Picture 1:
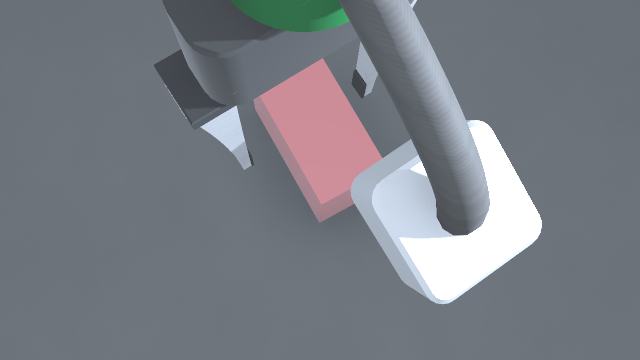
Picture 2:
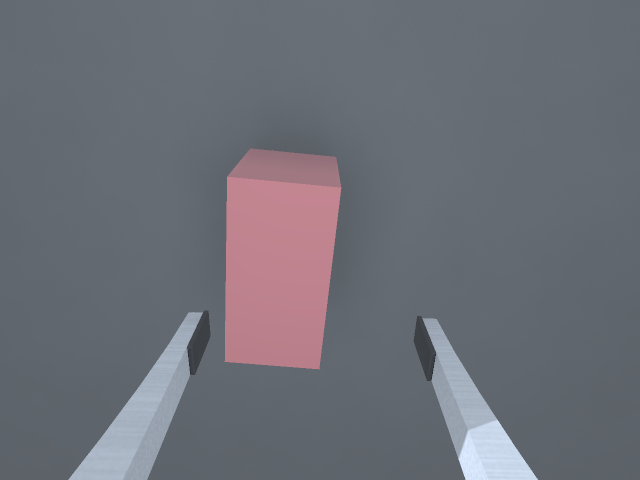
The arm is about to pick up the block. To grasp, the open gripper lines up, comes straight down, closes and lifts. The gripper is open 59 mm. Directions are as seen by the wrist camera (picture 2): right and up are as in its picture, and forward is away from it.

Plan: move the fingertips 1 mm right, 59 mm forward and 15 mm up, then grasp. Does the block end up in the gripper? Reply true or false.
false
